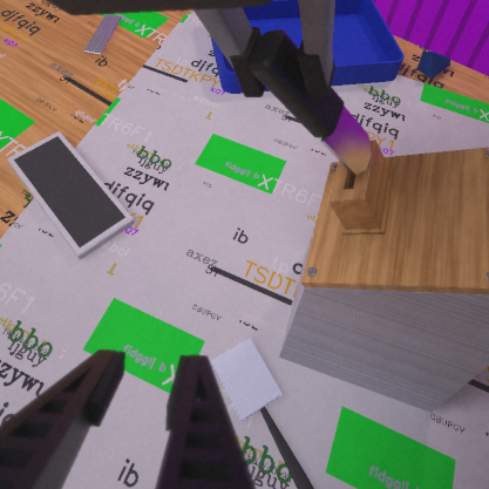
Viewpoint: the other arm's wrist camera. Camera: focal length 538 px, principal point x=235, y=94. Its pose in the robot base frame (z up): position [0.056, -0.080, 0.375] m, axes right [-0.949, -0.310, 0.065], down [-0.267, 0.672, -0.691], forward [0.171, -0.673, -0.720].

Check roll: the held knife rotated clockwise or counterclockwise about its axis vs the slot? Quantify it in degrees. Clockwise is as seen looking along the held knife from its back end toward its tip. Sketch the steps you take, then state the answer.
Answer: Across its tip, its midline runs from x=365, y=169 to x=370, y=154
Matched to the slot, that would run from x=367, y=169 to x=368, y=154
So it's rolled about 13° clockwise
So: clockwise, 13°

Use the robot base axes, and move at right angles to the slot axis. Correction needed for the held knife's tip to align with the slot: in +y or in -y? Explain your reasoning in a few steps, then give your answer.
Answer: Move right ≈ -8.6 mm, along [-0.73, -0.49, 0.48]
Move away from the camera ≈ 3.4 mm, along [0.41, -0.87, -0.27]
y: -8.6 × -0.49 + 3.4 × -0.87 = 1.3 mm
So: +y

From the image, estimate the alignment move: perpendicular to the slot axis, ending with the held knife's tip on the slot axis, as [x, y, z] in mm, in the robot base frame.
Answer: [7.7, 1.2, -5.1]

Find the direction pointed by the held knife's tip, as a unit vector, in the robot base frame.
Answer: [-0.63, -0.17, -0.76]

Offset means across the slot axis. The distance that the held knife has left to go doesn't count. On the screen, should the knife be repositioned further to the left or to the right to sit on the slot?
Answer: It should be repositioned further to the left.

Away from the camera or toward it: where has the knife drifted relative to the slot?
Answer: Toward it

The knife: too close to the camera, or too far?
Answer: Too close

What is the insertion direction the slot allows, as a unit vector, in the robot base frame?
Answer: [-0.55, 0.00, -0.83]

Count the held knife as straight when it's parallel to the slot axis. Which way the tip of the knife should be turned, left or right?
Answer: It should be turned to the left.

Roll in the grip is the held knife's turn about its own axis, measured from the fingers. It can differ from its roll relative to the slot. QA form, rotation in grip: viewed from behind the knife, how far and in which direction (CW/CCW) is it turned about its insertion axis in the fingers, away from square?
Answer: 10° CW

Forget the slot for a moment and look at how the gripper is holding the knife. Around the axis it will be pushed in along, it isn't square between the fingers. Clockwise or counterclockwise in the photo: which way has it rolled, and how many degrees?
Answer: clockwise, 10 degrees

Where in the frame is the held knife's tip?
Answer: x=367, y=162

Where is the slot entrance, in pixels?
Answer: x=352, y=169

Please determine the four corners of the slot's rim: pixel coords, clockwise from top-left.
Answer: x=351, y=151, x=361, y=150, x=353, y=188, x=343, y=189

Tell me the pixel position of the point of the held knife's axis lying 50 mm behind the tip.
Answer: x=317, y=106

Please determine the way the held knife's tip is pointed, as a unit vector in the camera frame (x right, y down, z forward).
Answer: [0.60, 0.58, 0.55]

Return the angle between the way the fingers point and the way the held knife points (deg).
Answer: 21°

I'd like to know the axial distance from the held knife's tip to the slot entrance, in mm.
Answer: 2.9 mm

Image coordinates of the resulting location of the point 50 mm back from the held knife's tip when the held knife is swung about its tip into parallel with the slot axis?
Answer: x=331, y=91

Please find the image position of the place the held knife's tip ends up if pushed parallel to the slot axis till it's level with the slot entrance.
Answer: x=369, y=165
